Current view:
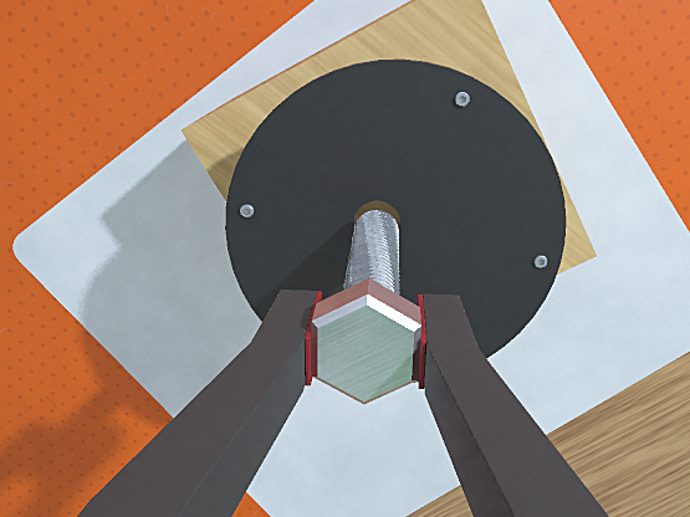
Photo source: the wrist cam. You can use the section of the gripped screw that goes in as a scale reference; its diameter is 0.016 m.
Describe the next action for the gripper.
It's lined up and straight, so push it straight in.
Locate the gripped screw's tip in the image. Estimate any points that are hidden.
[376, 230]
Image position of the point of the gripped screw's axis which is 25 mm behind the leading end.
[374, 255]
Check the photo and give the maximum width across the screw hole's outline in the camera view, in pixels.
47
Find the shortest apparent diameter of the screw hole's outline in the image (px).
44
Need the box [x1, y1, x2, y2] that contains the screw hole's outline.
[353, 200, 400, 245]
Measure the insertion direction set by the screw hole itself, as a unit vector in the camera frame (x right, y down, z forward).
[-0.01, -0.34, 0.94]
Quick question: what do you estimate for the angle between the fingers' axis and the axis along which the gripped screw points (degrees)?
0.1
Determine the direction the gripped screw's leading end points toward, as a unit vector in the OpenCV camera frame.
[0.00, -0.34, 0.94]
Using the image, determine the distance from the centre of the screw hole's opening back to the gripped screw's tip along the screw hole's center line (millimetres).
7.5
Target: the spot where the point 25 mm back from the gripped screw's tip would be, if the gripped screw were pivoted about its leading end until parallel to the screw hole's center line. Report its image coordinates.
[374, 255]
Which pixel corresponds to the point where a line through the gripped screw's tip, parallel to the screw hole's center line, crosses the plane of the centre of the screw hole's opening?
[377, 223]
